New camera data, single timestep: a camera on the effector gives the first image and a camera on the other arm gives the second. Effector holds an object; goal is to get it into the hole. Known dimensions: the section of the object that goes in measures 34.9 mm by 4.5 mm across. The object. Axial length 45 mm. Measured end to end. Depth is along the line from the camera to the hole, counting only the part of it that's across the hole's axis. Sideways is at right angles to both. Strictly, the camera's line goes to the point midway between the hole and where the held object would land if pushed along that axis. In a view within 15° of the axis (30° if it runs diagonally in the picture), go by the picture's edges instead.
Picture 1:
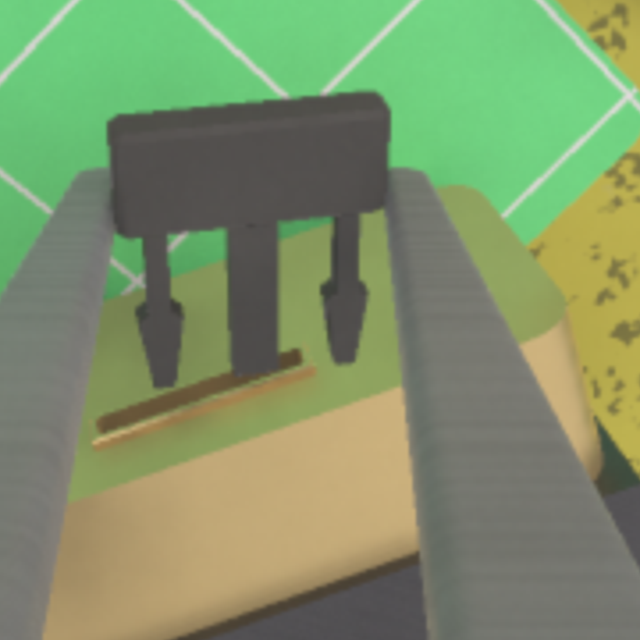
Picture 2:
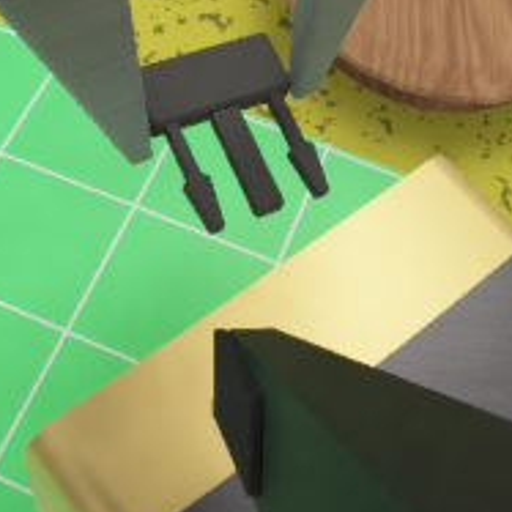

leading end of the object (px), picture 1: (254, 366)
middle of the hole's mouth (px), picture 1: (199, 390)
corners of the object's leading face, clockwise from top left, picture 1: (150, 370), (349, 345), (356, 363), (154, 389)
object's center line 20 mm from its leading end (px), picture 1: (252, 260)
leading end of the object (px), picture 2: (270, 211)
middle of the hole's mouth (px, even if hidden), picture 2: (258, 296)
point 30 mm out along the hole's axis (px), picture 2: (181, 211)
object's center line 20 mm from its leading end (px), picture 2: (236, 139)
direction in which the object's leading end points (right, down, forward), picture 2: [0.35, 0.88, -0.31]
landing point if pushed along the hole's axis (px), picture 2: (299, 242)
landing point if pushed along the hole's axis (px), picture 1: (272, 420)
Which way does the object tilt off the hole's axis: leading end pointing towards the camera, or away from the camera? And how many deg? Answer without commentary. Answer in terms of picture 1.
11° away
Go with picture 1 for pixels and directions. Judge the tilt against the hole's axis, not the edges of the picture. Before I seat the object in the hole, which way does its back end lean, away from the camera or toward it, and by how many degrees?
Toward the camera, by 11 degrees.
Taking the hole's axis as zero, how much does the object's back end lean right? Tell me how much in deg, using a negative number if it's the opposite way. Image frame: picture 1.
+14
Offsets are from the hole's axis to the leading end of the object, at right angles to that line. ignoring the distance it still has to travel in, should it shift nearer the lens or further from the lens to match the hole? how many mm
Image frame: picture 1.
further from the lens, 16 mm
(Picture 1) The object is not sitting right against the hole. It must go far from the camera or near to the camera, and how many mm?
Far from the camera, by 16 mm.
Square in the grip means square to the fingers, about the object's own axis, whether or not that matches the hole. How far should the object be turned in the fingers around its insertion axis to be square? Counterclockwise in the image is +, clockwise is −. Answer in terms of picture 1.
-11°
